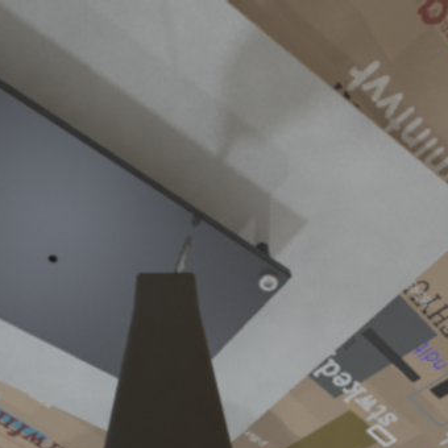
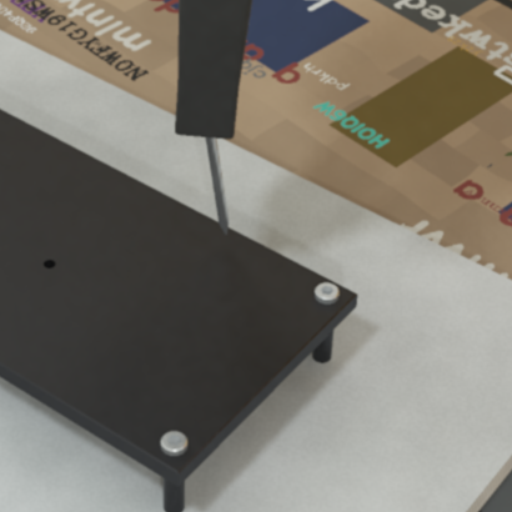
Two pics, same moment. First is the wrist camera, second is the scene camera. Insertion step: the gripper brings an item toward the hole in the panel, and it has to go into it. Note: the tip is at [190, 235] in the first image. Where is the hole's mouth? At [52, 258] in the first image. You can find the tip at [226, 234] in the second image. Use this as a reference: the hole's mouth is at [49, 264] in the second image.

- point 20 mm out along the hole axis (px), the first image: [38, 294]
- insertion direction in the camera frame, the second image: [-0.01, 0.78, 0.63]
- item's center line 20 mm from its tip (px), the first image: [179, 269]
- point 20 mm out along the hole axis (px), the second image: [45, 203]
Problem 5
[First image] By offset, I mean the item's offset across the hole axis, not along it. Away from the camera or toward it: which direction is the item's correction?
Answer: Away from the camera.
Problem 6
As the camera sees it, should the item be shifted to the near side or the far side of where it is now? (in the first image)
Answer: the far side
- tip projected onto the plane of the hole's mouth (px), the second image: [225, 242]
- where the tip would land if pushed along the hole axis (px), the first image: [190, 231]
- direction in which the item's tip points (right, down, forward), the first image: [0.15, -0.57, 0.81]
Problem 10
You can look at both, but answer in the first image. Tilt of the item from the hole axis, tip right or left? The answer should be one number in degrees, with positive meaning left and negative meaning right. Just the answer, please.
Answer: -8
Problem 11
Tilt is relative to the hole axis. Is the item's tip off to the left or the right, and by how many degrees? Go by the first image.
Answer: The right, 8°
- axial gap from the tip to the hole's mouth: 2.8 mm
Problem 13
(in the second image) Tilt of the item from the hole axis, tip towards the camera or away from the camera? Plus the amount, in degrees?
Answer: towards, 1°
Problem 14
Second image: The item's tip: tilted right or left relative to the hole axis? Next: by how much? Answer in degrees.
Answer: right, 8°
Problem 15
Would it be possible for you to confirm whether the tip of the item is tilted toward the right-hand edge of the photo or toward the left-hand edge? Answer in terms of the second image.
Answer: It is tilted toward the right-hand edge.
